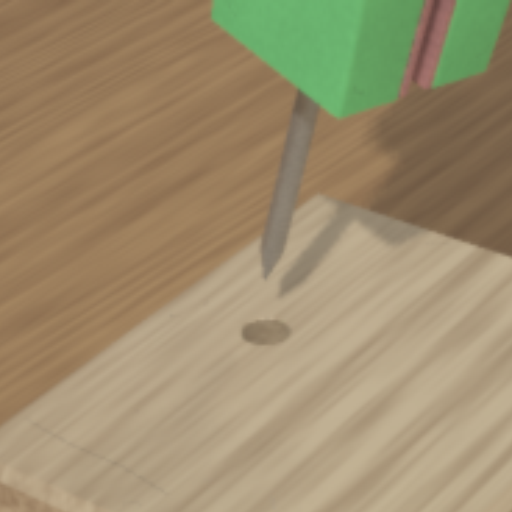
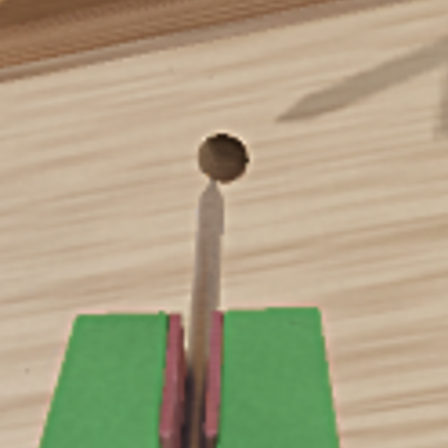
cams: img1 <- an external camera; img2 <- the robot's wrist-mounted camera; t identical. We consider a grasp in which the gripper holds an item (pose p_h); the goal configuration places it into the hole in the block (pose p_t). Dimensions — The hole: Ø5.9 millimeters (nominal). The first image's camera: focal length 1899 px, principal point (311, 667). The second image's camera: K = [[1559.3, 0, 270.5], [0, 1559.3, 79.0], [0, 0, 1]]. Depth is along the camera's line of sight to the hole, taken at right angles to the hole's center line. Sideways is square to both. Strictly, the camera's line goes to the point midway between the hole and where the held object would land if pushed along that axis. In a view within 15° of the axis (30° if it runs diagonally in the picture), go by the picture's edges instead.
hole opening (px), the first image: (266, 331)
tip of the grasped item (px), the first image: (265, 278)
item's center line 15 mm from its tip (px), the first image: (291, 170)
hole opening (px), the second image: (223, 158)
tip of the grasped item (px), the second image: (212, 181)
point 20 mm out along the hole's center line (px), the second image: (193, 216)
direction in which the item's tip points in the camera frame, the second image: [0.00, -0.46, 0.89]
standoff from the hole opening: 0.0075 m
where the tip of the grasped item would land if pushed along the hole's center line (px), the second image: (223, 160)
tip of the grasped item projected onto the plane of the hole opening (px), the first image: (267, 332)
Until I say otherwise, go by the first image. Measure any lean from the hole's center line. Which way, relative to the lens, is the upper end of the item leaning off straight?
Toward the lens
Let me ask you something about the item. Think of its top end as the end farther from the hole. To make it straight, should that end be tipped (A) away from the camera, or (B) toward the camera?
A
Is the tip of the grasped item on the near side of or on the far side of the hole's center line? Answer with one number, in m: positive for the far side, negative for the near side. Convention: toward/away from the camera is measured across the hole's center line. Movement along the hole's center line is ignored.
-0.0002
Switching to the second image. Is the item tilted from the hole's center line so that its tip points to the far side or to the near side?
near side
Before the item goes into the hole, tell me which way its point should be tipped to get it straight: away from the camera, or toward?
Away
